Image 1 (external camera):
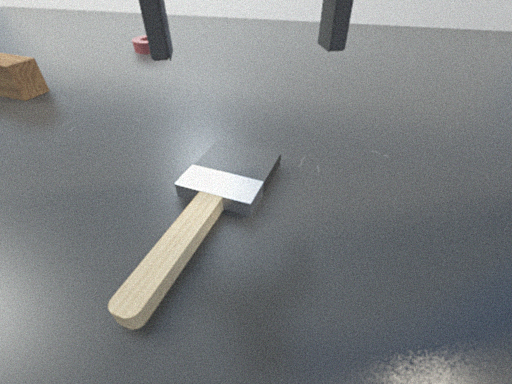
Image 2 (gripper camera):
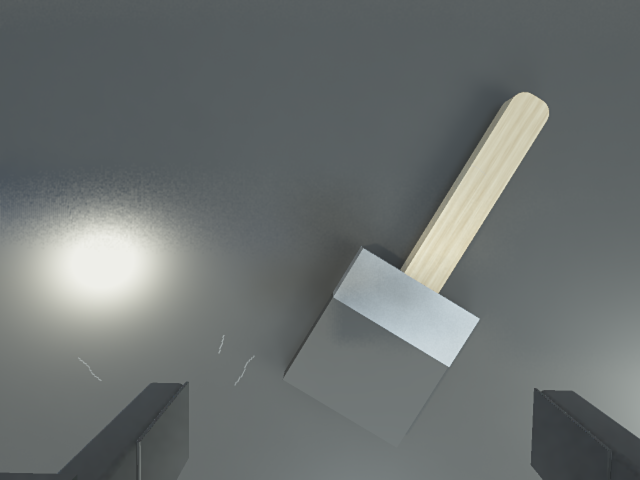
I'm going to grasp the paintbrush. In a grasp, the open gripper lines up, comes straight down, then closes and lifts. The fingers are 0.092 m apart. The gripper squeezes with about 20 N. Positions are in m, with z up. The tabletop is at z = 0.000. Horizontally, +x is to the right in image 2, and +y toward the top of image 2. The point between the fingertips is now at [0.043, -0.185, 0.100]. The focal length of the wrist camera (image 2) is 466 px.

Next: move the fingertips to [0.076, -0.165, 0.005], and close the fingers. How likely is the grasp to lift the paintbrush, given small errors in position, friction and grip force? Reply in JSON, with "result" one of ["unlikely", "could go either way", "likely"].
{"result": "could go either way"}
